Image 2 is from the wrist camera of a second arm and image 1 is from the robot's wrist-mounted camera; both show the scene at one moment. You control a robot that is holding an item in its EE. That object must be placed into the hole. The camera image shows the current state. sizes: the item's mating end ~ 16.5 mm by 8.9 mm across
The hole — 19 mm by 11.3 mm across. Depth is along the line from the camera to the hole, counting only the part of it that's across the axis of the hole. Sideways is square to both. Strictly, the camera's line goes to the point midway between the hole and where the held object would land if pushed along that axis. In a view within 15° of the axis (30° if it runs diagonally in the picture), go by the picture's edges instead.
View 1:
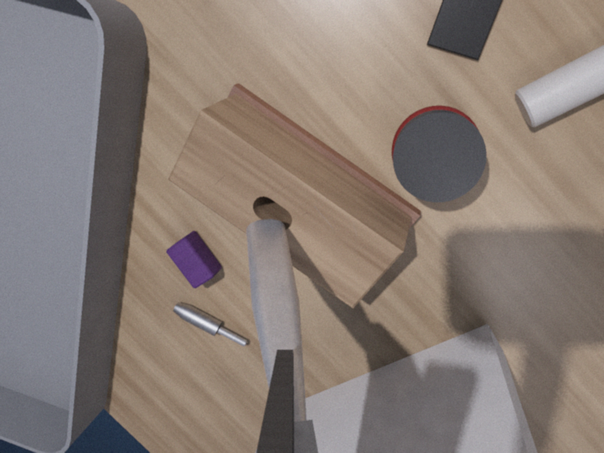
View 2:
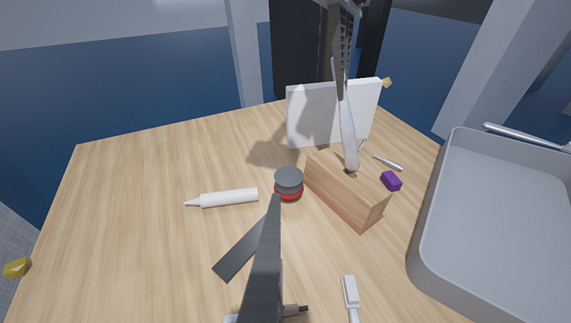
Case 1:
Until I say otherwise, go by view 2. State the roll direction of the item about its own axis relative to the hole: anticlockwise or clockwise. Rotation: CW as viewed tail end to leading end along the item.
Anticlockwise

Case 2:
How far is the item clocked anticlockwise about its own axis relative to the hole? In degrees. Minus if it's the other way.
31

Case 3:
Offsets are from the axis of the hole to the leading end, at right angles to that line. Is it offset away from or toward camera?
Away

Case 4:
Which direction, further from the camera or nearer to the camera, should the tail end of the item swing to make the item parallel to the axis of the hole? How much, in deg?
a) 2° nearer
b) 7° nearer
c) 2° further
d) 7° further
b

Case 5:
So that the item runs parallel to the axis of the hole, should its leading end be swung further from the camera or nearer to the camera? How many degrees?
Further, 7°
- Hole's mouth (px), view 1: (272, 213)
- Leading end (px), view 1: (265, 224)
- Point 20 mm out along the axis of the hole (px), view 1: (255, 233)
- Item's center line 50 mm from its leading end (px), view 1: (275, 302)
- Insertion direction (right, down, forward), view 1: [0.29, -0.42, 0.86]
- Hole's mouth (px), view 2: (349, 173)
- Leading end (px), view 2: (353, 170)
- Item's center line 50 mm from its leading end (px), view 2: (347, 129)
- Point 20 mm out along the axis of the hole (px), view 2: (354, 159)
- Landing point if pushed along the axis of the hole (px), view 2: (352, 171)
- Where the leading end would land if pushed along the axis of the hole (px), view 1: (266, 222)

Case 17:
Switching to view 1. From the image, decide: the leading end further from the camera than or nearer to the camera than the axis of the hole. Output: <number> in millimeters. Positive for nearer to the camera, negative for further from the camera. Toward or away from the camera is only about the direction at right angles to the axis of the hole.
-5

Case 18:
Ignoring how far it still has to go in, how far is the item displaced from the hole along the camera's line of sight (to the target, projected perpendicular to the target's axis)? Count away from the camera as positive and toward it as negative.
+5 mm
